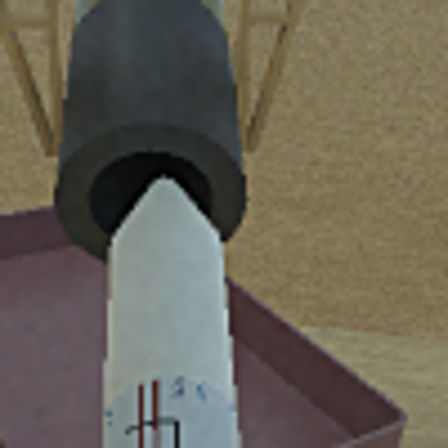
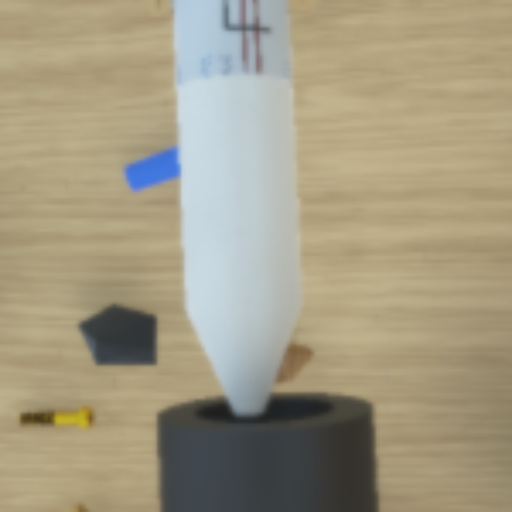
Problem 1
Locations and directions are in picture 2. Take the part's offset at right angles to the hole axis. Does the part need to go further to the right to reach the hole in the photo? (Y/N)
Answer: Y
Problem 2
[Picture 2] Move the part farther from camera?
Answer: Yes
